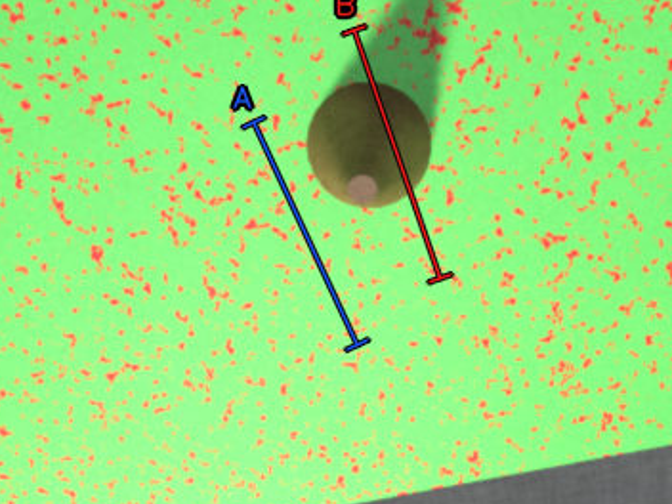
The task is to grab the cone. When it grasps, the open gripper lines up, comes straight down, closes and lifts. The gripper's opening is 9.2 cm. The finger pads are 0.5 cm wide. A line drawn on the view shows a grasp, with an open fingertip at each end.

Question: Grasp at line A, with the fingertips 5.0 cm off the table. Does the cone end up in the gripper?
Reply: No.
